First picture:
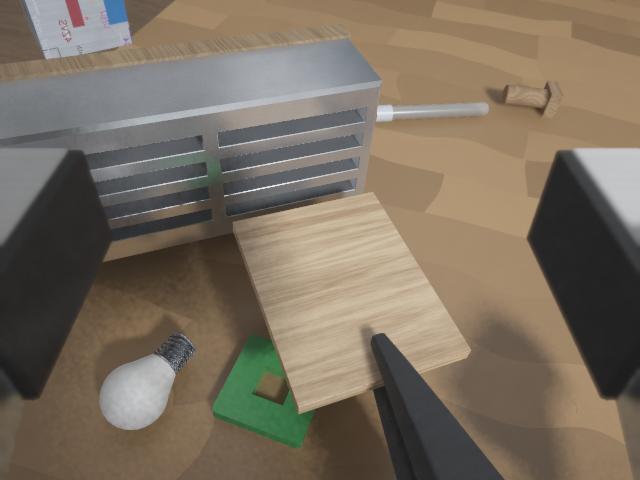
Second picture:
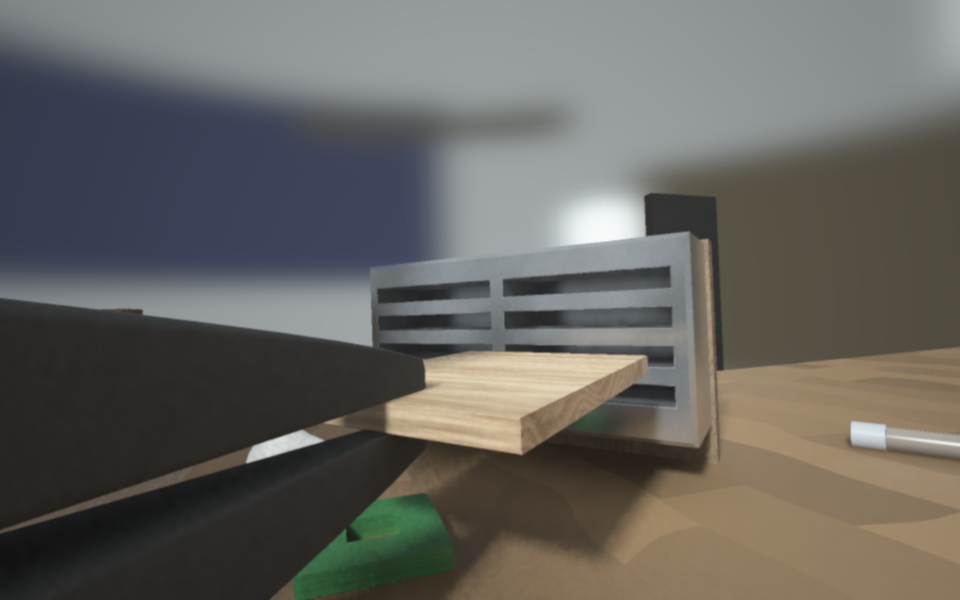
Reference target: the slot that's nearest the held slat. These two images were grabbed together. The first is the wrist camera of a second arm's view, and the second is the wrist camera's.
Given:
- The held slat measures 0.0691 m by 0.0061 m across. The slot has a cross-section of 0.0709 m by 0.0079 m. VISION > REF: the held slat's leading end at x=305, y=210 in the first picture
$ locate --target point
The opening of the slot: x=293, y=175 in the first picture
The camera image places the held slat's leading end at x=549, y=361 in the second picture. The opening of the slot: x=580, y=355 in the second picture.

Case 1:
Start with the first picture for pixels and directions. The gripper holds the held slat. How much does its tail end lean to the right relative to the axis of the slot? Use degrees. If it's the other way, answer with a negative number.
0
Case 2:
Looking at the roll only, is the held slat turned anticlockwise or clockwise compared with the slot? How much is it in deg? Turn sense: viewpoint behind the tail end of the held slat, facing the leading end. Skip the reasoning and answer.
0°
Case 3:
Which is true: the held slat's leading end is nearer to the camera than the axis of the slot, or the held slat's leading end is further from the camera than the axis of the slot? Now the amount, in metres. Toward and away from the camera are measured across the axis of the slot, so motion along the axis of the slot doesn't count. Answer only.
0.0010 m nearer
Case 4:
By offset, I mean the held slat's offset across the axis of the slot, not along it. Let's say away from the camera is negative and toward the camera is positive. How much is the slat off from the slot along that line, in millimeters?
+1.0 mm
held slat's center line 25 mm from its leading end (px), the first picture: x=324, y=249
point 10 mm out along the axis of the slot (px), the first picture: x=300, y=188
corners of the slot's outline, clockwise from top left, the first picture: x=223, y=183, x=359, y=156, x=357, y=168, x=224, y=196
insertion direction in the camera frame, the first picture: [-0.35, -0.71, 0.61]
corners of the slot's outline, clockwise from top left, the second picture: x=504, y=344, x=673, y=346, x=674, y=367, x=505, y=362
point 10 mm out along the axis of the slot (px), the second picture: x=571, y=357
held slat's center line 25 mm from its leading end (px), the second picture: x=518, y=371
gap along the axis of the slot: 0.0247 m
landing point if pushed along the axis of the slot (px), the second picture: x=574, y=354
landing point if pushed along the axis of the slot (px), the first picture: x=288, y=177
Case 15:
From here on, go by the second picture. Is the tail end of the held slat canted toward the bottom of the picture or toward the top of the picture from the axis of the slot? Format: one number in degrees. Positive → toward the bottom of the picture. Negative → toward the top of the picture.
1
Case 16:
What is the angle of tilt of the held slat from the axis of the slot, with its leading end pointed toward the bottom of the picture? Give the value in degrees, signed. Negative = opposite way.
-1
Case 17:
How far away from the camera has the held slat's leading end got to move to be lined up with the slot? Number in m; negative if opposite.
-0.0027
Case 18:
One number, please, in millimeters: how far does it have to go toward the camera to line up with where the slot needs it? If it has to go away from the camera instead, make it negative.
+2.7 mm
